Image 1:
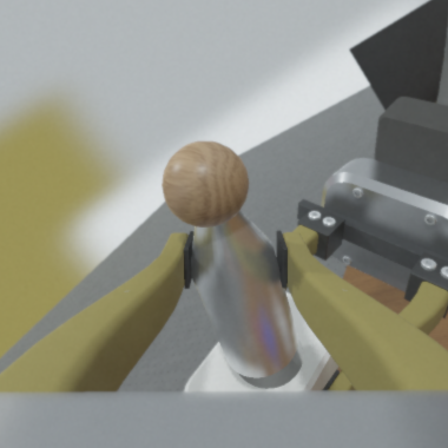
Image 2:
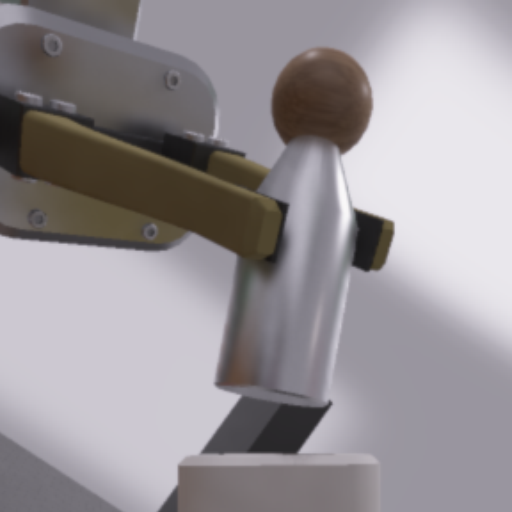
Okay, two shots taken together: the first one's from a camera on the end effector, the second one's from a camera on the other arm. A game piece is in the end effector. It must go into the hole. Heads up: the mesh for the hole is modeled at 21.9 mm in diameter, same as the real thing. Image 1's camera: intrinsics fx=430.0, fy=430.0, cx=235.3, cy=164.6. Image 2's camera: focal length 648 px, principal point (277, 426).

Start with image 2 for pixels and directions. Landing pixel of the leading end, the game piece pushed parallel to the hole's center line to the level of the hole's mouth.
(270, 454)
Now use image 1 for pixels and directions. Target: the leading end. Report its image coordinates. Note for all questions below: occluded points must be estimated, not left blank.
(261, 343)
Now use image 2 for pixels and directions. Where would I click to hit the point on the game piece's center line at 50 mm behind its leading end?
(315, 138)
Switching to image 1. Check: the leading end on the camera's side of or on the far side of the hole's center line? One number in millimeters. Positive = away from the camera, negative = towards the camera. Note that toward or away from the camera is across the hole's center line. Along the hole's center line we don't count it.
-3.0
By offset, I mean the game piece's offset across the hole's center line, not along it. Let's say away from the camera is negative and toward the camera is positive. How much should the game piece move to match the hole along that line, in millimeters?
-3.0 mm
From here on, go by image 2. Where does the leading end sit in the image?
(270, 396)
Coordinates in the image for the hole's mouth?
(275, 454)
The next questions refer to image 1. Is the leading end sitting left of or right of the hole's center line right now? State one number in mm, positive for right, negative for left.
-1.6
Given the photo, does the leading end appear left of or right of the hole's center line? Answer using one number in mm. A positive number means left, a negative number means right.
1.6
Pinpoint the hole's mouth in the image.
(267, 352)
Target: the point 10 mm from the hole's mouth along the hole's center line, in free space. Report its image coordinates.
(265, 334)
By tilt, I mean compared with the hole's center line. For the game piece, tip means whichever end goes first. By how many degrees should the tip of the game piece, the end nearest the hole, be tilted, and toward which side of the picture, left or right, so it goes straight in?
8° to the left
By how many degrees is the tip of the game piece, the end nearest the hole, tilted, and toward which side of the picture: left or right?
8° to the right
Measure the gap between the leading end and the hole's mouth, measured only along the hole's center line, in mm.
10.7 mm
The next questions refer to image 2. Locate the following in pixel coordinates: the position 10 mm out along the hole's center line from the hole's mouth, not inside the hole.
(275, 399)
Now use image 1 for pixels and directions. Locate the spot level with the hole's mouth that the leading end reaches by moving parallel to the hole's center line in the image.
(263, 362)
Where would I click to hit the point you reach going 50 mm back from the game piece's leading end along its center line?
(213, 206)
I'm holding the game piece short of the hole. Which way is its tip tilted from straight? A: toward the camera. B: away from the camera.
A
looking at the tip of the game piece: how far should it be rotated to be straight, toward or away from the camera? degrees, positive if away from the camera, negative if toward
+7°
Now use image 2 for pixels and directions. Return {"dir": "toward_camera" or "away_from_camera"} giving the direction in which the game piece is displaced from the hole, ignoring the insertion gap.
{"dir": "away_from_camera"}
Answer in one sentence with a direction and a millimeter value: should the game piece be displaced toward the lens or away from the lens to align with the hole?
It should be displaced 3.3 mm toward the lens.
